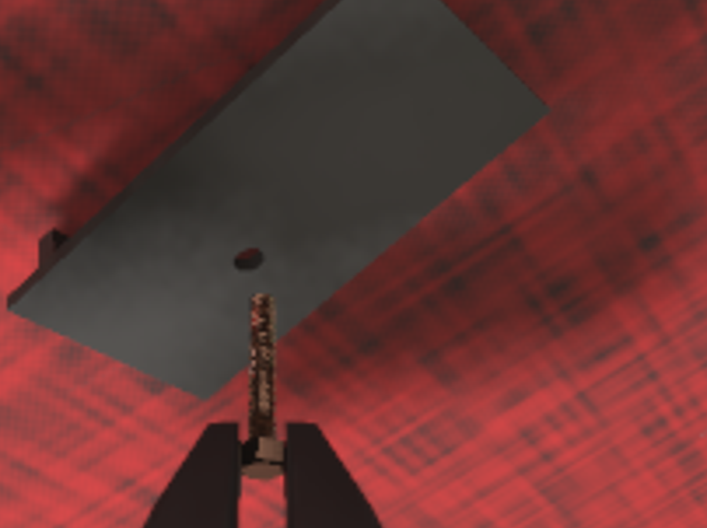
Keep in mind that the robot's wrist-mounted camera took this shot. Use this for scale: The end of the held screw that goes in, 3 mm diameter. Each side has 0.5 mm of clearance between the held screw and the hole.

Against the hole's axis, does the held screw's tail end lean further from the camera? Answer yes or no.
Yes
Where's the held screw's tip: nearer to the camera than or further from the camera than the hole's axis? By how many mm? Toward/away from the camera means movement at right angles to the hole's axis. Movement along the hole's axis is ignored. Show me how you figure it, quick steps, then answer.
Tip at (262, 299), hole at (249, 260)
Gap along the axis ≈ 8.5 mm
Pushed straight in, it lands at (246, 247)
Its miss has a component of 12.9 px nearer to the camera
Scale that way ≈ 5.47 px/mm
Offset = 12.9 / 5.47 = 2.4 mm
Answer: 2.4 mm nearer
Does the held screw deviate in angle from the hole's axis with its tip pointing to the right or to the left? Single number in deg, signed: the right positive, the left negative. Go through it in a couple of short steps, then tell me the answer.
Tip at (262, 299)
10 mm back along its center line: (262, 381)
If it were straight, that would be at (284, 369)
The difference has a component of 24.6 px to the left
At about 9.18 px/mm, that's 24.6 / 9.18 = 2.7 mm
Its tail end leans asin(2.7 / 10) = 16° that way, so its tip points to the right
Answer: 16
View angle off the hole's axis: 48 deg
